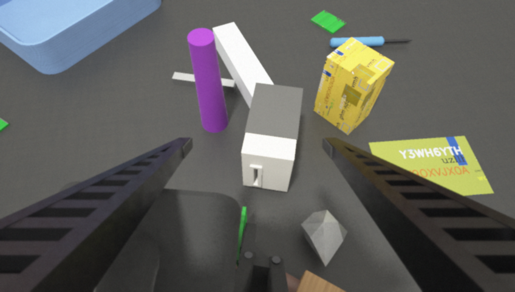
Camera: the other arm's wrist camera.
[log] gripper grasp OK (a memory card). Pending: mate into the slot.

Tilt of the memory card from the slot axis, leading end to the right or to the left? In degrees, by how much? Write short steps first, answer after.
Leading end at (245, 212)
30 mm back along its center line: (238, 260)
If it were straight, that would be at (236, 259)
The difference has a component of 2.3 px to the right
At about 1.65 px/mm, that's 2.3 / 1.65 = 1.4 mm
Its tail end leans asin(1.4 / 30) = 3° that way, so its leading end points to the left
Answer: 3° left
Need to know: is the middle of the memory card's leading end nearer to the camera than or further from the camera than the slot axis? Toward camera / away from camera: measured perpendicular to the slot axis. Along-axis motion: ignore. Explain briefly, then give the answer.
Leading end at (245, 212), slot at (255, 177)
Gap along the axis ≈ 29.3 mm
Pushed straight in, it lands at (252, 173)
Its miss has a component of 3.6 px nearer to the camera
Scale that way ≈ 0.63 px/mm
Offset = 3.6 / 0.63 = 5.7 mm
Answer: Nearer
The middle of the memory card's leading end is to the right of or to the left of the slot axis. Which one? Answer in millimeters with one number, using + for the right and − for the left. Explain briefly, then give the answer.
Leading end at (245, 212), slot at (255, 177)
Gap along the axis ≈ 29.3 mm
Pushed straight in, it lands at (252, 173)
Its miss has a component of 3.8 px to the left
Scale that way ≈ 1.41 px/mm
Offset = 3.8 / 1.41 = 2.7 mm
Answer: -2.7
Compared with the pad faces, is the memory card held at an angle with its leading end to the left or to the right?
Left
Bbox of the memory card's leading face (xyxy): [242, 206, 247, 218]
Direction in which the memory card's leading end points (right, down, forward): [0.12, -0.86, 0.49]
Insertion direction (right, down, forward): [0.16, -0.84, 0.52]
